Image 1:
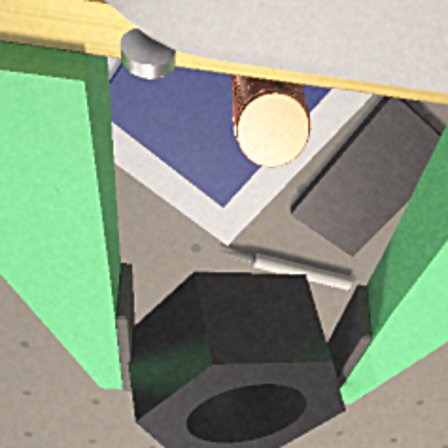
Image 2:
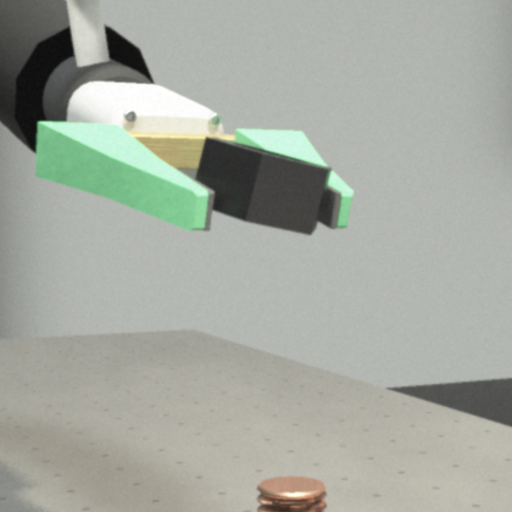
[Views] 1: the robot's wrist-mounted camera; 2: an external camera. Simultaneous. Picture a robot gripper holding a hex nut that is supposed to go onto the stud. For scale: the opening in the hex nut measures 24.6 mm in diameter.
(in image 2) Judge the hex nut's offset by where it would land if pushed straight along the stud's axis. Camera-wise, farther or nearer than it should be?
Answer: Nearer
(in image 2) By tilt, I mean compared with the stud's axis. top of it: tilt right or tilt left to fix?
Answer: left
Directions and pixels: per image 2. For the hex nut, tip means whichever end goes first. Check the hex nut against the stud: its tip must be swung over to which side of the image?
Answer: Right
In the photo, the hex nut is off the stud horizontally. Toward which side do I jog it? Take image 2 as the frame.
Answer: The right side
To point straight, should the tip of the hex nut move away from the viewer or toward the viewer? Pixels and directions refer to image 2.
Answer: toward
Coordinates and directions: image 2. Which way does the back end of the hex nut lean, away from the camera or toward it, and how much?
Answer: Toward the camera, 6 degrees.
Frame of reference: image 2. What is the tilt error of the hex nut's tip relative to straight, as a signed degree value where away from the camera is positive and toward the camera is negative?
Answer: +6°
